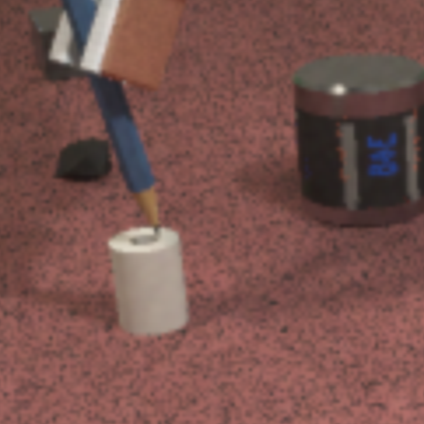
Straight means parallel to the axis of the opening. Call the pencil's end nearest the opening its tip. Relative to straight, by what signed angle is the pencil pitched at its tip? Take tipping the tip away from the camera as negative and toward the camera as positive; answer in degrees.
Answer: -7°

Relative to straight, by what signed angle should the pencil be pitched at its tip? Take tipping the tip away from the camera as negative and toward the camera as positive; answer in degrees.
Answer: +7°

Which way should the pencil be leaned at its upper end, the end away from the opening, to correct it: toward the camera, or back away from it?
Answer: Back away from it

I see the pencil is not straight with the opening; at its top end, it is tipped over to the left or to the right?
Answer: It is tipped to the left.

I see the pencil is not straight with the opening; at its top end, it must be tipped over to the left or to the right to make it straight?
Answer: It must be tipped to the right.

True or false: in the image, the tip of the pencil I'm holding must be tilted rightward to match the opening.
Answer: False

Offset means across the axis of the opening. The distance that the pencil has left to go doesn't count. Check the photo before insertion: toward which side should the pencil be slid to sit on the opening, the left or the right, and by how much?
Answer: The left, 4.8 mm
